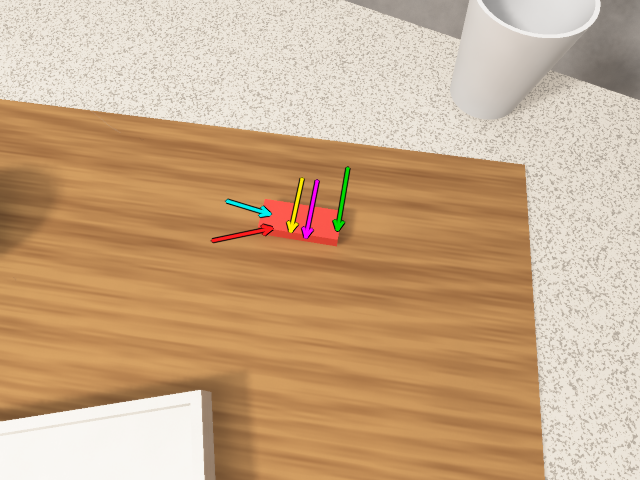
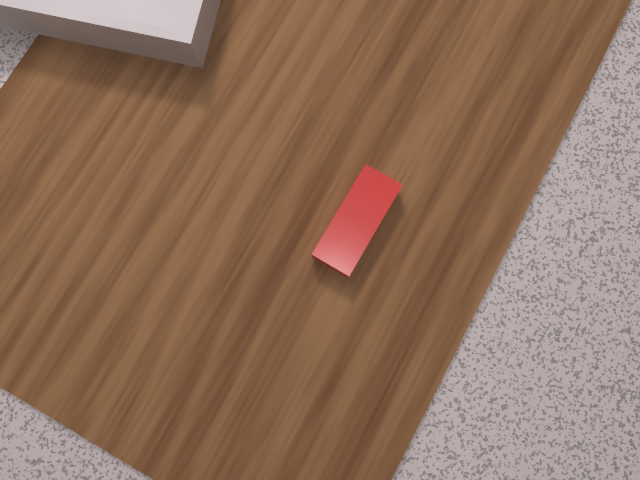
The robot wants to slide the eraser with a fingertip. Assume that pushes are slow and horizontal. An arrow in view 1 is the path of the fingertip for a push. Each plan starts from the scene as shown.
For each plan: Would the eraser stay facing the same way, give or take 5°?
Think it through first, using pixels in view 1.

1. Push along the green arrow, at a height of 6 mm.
Center of mass: (300, 222)
Path: (347, 168) to (337, 229)
Looking along the push, its line passes 26 mm left of the center of mass.
Pushing on the left turns it clockwise.
Answer: No

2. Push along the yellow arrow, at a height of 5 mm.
Center of mass: (300, 222)
Path: (302, 178) to (290, 230)
Looking along the push, its line passes 6 mm right of the center of mass.
Pushing on the right turns it counterclockwise.
Answer: No
